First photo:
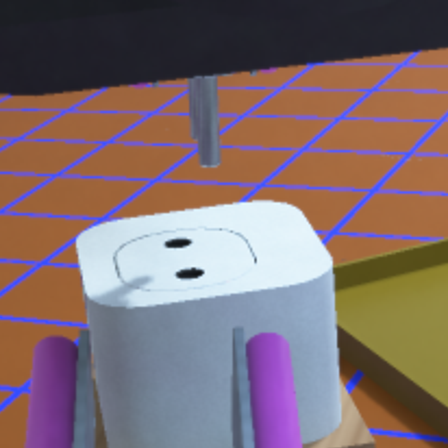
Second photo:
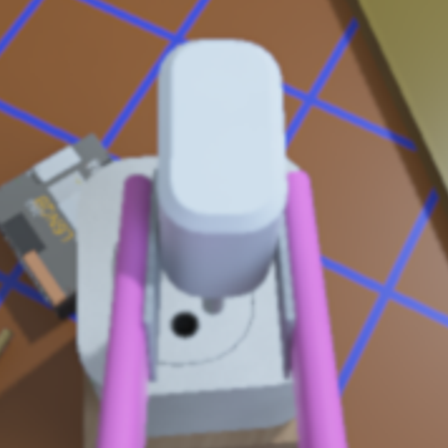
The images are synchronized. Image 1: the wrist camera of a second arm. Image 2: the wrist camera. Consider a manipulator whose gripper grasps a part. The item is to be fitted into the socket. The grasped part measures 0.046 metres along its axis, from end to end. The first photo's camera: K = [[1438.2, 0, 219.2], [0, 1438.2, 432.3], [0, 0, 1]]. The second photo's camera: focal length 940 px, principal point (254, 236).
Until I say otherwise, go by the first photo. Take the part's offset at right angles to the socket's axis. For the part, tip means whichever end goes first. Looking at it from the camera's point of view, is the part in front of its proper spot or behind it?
front

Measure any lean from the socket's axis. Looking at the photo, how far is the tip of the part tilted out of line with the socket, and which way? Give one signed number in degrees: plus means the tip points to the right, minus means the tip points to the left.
-2.4°

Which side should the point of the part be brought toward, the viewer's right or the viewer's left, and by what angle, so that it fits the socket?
The viewer's right, 2.4°

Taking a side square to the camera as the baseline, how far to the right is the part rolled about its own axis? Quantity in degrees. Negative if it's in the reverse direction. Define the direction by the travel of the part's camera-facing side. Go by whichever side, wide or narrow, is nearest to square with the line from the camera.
4.4

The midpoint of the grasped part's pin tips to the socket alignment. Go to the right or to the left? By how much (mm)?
Left, 7 mm

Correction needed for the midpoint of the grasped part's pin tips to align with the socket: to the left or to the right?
Left

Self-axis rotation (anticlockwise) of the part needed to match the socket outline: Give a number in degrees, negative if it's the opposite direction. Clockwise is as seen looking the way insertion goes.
3.1
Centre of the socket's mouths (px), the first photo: (183, 258)
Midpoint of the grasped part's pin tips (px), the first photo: (205, 151)
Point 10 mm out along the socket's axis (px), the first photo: (178, 213)
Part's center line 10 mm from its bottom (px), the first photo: (203, 102)
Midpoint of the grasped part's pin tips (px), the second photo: (212, 257)
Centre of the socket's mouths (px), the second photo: (182, 282)
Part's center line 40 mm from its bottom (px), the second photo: (220, 147)
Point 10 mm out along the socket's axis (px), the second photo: (180, 263)
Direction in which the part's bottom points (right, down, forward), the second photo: [-0.07, 0.42, 0.90]
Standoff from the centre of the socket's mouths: 24 mm
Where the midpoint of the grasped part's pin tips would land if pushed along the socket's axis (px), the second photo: (213, 303)
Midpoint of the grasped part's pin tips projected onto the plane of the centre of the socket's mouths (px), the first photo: (216, 262)

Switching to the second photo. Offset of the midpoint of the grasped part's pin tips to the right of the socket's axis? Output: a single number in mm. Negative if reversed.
6

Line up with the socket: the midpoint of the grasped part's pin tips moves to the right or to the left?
Left
